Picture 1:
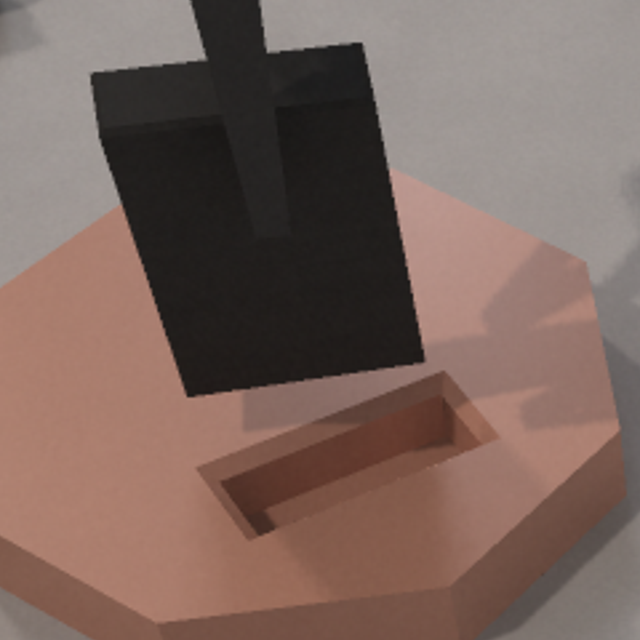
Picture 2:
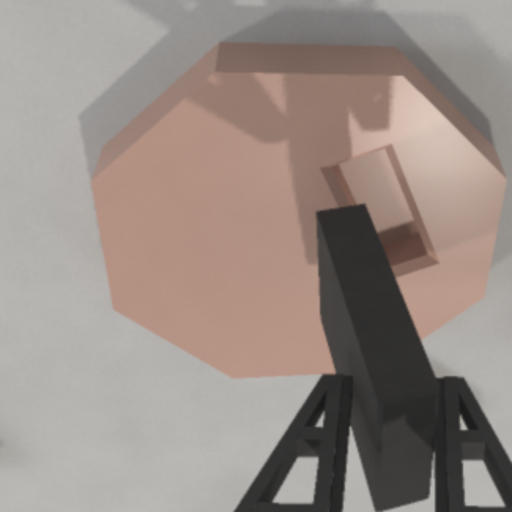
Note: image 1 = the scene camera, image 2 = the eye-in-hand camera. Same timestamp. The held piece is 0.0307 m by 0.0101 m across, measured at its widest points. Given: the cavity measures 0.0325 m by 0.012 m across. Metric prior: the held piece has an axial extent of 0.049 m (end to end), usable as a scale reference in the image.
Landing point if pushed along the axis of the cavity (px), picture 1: (315, 406)
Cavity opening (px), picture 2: (383, 218)
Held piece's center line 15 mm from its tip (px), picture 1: (283, 279)
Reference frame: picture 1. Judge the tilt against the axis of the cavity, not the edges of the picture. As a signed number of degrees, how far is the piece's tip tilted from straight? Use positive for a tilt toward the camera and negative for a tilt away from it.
-10°
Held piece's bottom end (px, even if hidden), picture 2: (341, 261)
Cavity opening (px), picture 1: (350, 452)
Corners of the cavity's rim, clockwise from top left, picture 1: (215, 471), (438, 383), (480, 434), (255, 525)
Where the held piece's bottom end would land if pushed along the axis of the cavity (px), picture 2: (338, 232)
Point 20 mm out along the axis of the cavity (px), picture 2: (393, 280)
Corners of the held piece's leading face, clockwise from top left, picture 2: (318, 211), (360, 204), (360, 305), (322, 313)
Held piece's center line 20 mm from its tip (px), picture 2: (364, 329)
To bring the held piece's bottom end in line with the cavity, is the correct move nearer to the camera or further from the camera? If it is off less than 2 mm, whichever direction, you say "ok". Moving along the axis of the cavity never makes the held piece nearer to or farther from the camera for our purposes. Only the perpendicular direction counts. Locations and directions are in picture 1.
Nearer
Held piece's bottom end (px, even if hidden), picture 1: (303, 353)
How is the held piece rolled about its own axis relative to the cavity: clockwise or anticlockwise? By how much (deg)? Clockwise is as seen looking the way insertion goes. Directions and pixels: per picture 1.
19 degrees clockwise
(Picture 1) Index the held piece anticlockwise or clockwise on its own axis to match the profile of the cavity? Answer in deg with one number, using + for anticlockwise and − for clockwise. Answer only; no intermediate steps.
19
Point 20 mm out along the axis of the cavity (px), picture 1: (324, 339)
